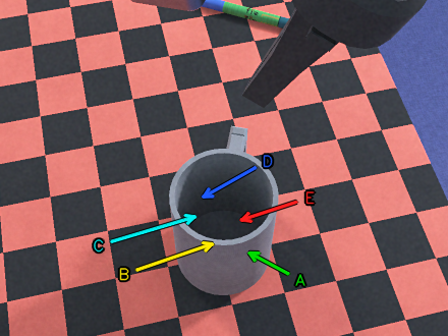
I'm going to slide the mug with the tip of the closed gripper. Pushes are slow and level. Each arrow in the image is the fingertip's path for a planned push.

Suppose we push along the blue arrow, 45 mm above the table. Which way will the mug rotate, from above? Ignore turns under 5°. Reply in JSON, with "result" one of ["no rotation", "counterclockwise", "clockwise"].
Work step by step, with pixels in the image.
The push goes from (255, 167) to (203, 196).
In the image, it goes mostly left.
The center of mass is at (225, 220).
The push's line passes above the center of mass.
Pushing left, above the center of mass, turns it counterclockwise.
Answer: {"result": "counterclockwise"}
